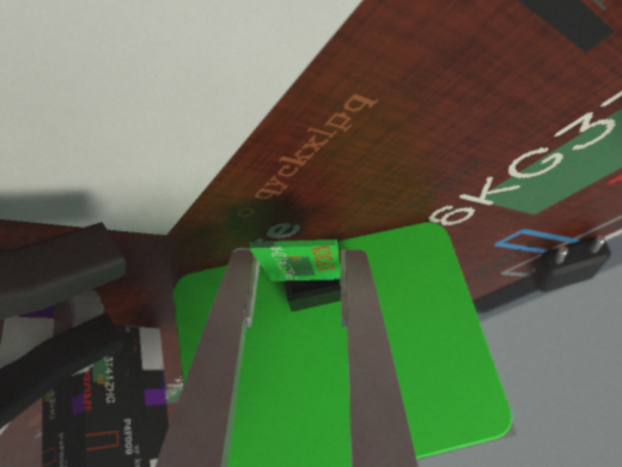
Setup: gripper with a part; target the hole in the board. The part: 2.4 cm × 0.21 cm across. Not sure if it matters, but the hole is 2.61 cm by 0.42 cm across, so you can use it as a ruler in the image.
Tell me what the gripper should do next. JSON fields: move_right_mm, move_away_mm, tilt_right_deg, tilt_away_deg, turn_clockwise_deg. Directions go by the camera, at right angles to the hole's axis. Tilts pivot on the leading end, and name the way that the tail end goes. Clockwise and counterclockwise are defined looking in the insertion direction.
{"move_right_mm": 6.8, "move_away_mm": 0.2, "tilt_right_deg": 4, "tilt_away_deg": 2, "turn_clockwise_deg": -13}
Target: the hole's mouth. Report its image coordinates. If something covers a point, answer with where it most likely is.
[327, 280]
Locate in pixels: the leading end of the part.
[307, 277]
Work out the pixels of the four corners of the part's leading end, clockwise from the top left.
[272, 275], [343, 273], [343, 279], [272, 281]
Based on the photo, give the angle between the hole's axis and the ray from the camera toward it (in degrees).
19°
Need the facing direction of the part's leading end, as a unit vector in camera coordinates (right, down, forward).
[0.08, 0.34, 0.94]
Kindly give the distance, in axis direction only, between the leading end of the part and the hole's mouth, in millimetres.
6.8 mm
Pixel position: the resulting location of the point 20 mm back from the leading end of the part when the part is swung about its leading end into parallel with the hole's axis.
[303, 254]
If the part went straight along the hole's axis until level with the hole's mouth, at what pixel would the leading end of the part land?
[308, 283]
